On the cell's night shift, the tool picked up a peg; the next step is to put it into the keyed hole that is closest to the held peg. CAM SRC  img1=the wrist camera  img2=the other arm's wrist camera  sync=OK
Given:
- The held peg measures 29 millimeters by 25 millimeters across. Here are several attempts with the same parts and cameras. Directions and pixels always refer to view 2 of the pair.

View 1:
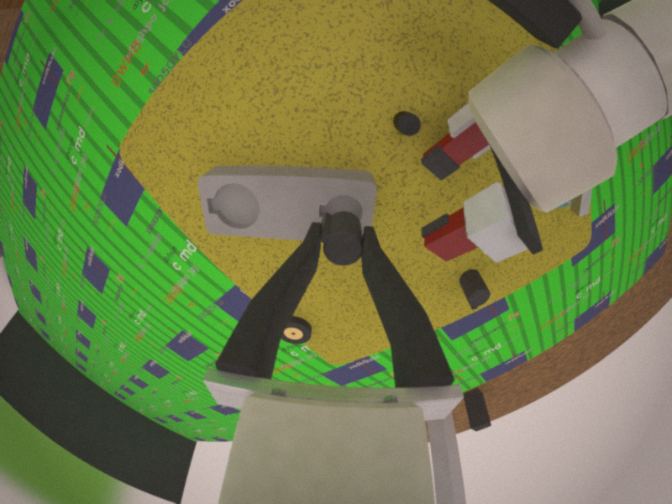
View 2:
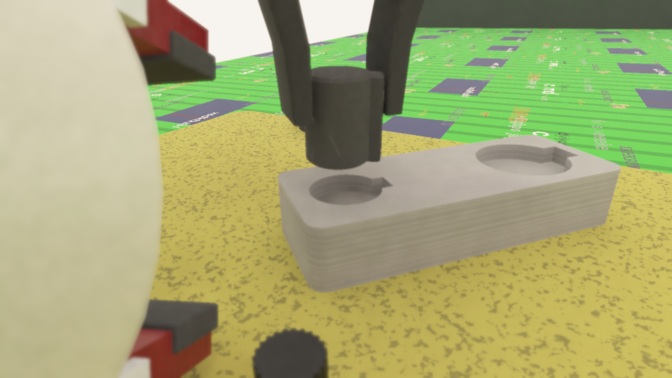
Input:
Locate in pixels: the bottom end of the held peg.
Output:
(338, 157)

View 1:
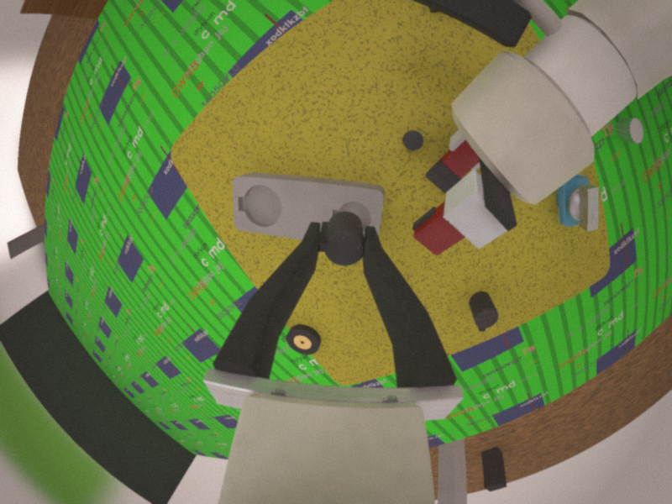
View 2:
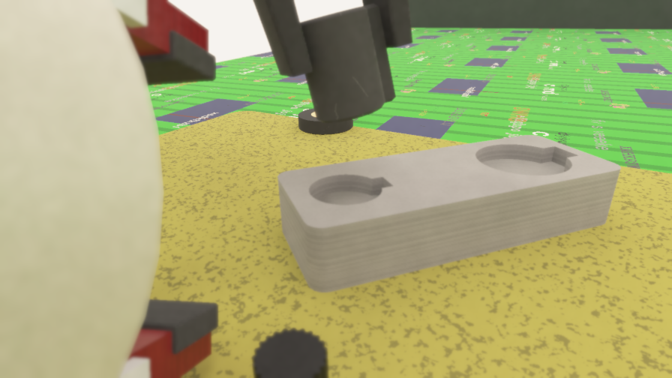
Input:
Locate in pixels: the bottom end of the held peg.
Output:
(351, 112)

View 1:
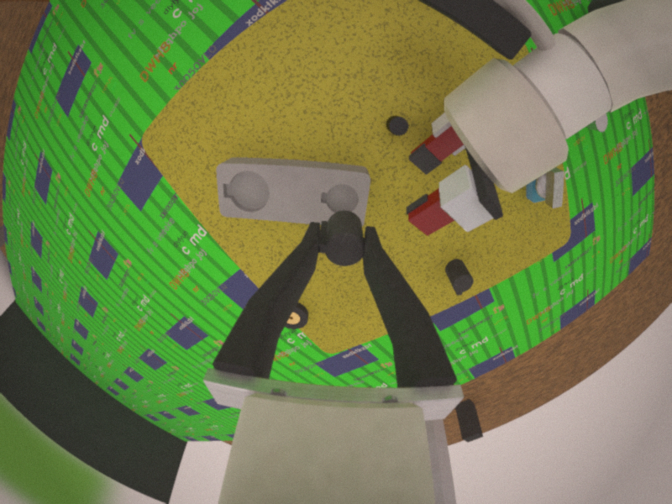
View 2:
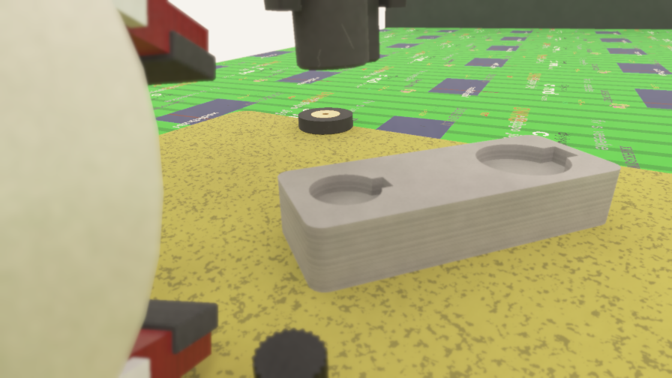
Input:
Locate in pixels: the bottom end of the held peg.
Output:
(333, 66)

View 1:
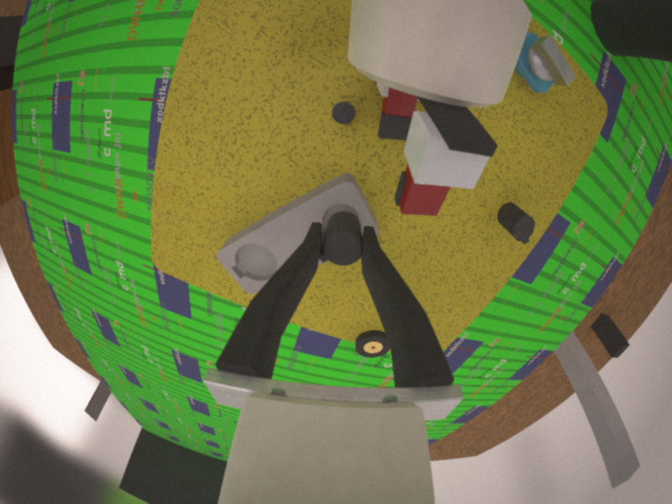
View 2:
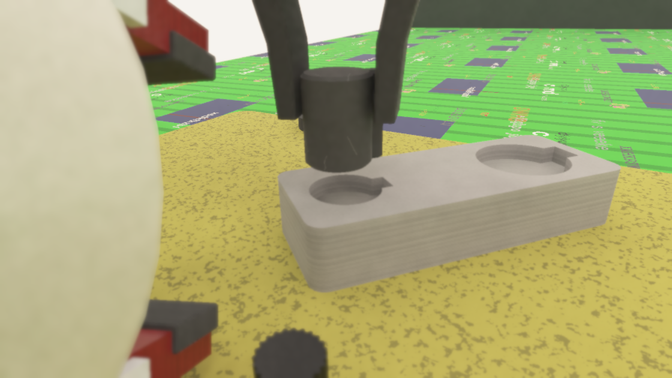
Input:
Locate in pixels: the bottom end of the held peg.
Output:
(338, 161)

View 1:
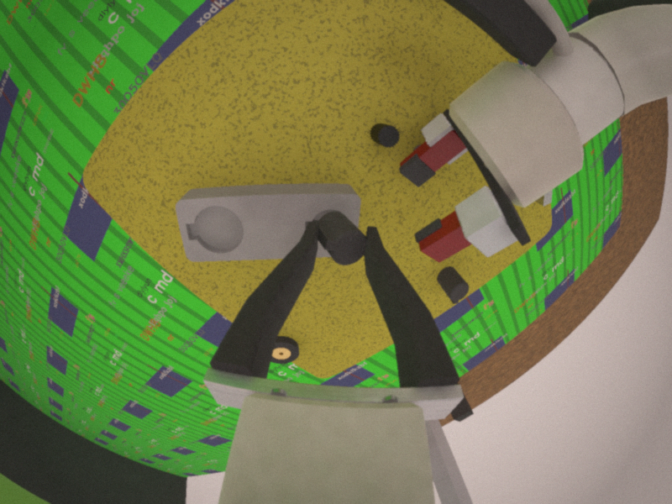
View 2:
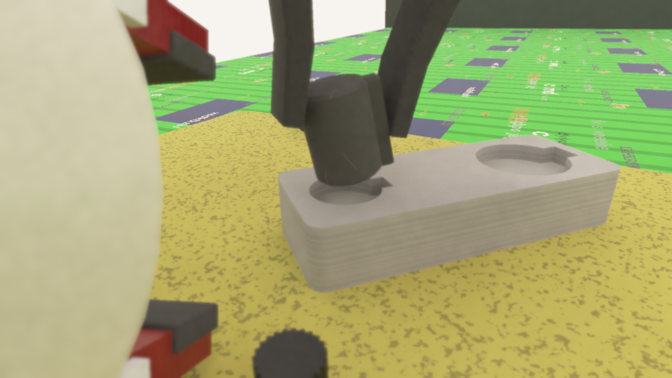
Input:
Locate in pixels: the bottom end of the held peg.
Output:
(349, 170)

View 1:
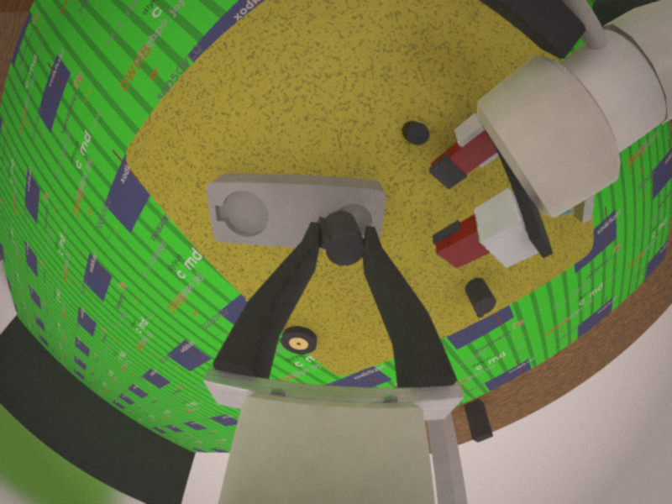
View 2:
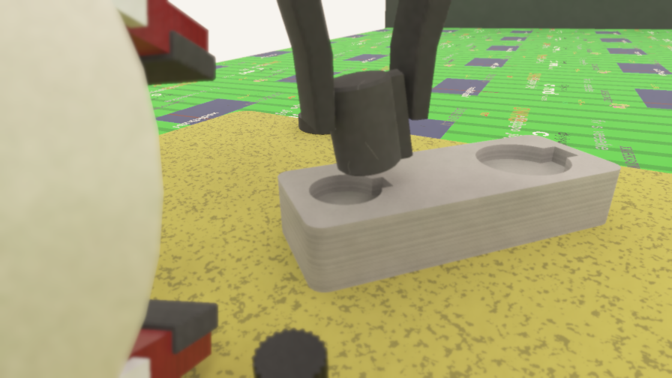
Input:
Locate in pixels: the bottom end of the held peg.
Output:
(369, 163)
